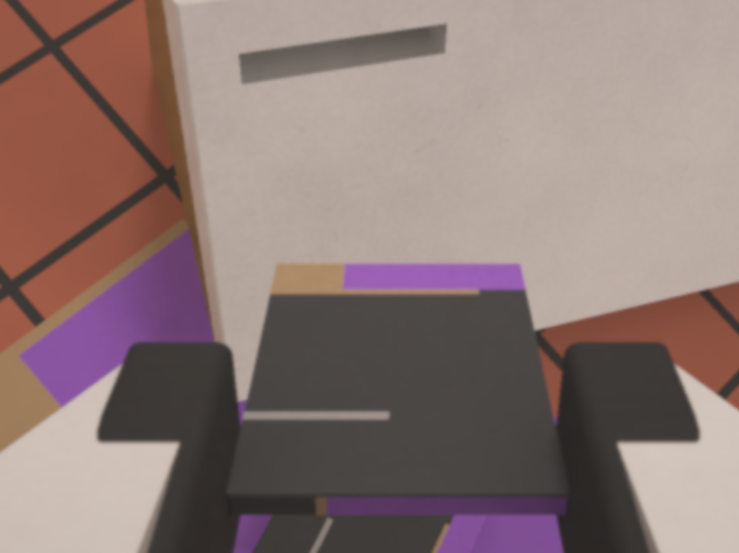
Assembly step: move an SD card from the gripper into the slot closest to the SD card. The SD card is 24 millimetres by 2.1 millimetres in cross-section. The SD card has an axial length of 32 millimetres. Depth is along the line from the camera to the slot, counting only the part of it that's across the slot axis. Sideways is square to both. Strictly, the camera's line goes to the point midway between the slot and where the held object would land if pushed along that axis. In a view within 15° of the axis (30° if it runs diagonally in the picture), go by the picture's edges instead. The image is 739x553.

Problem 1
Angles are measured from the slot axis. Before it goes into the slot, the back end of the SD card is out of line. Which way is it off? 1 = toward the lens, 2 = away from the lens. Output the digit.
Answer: 1
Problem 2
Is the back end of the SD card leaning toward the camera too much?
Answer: Yes
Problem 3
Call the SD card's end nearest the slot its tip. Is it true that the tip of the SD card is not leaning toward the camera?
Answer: Yes
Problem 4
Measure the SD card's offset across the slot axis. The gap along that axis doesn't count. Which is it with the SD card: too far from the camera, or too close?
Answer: Too far from the camera, 2.2 mm.
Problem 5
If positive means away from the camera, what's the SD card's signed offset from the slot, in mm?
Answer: +2.2 mm
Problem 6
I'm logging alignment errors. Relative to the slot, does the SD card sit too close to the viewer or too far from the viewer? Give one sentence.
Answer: It sits too far from the viewer.
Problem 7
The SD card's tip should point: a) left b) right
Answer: a
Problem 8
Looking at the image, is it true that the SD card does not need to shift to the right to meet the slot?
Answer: No
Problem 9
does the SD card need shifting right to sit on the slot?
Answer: yes
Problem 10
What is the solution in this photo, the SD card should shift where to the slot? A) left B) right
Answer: B
